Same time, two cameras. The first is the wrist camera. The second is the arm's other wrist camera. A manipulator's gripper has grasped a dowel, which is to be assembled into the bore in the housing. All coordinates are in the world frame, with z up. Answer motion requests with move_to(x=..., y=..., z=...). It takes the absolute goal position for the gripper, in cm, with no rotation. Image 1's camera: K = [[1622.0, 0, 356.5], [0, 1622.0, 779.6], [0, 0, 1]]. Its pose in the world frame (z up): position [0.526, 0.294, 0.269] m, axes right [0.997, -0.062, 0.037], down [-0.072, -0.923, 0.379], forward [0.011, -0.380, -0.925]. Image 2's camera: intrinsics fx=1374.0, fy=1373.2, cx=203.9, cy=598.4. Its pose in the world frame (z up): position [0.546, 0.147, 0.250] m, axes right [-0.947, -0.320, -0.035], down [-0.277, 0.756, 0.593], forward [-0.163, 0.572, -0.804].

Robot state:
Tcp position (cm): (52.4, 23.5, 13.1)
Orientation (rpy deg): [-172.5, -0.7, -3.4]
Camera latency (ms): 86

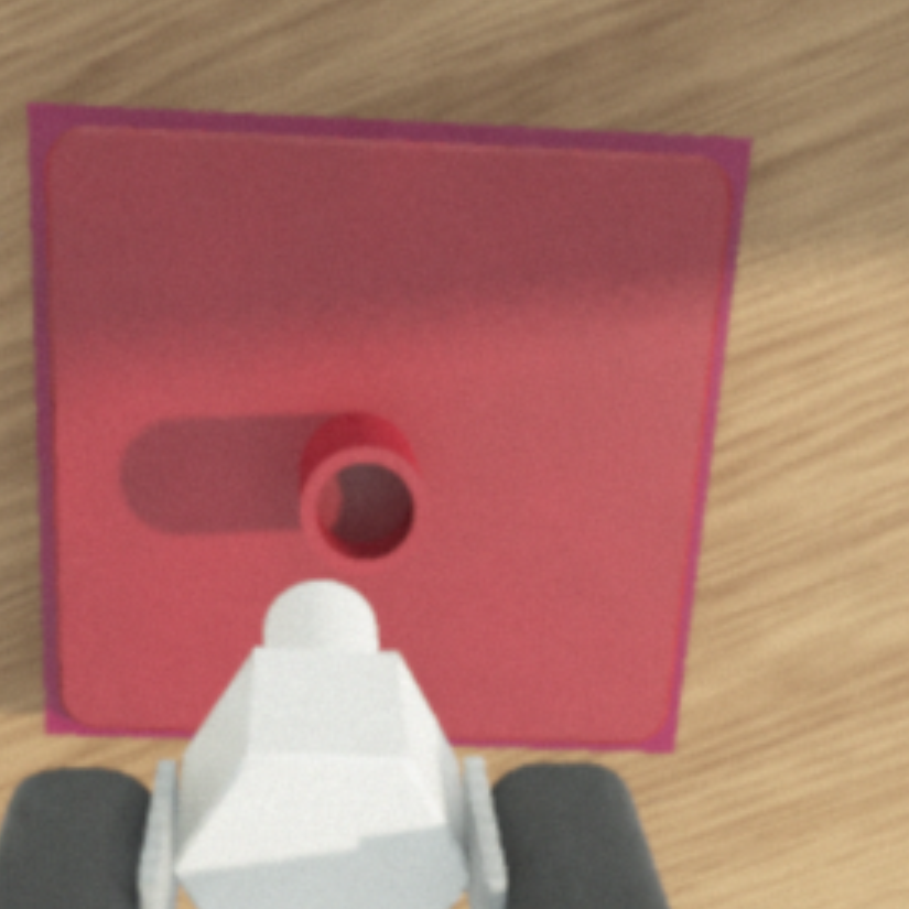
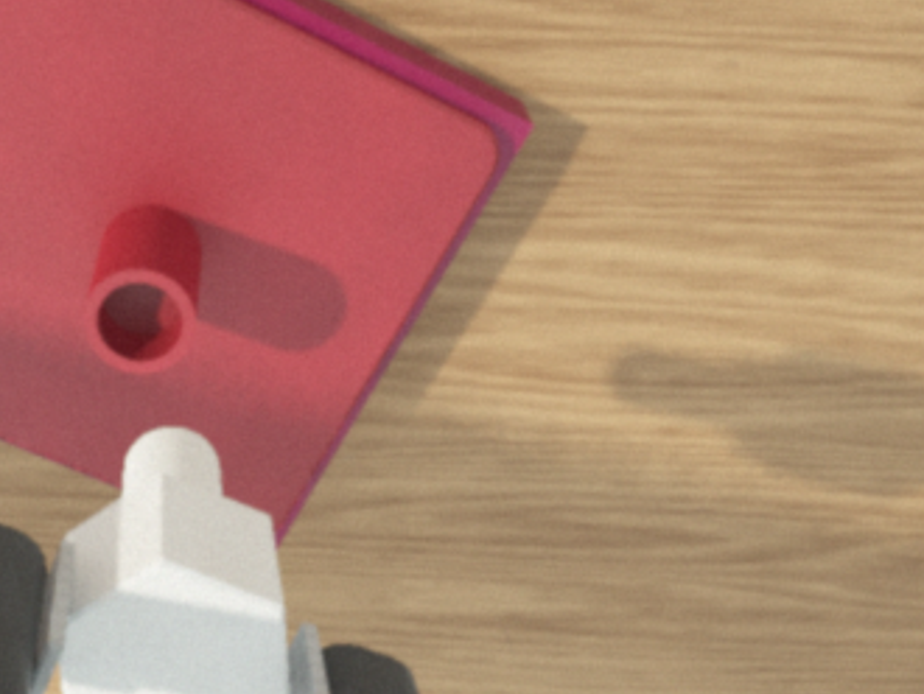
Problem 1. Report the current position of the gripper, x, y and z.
(52.4, 23.5, 13.1)
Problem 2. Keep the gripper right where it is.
move_to(x=52.4, y=23.5, z=13.1)
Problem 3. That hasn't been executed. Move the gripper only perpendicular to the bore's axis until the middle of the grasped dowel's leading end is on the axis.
move_to(x=53.1, y=23.8, z=13.1)
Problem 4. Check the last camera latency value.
86 ms
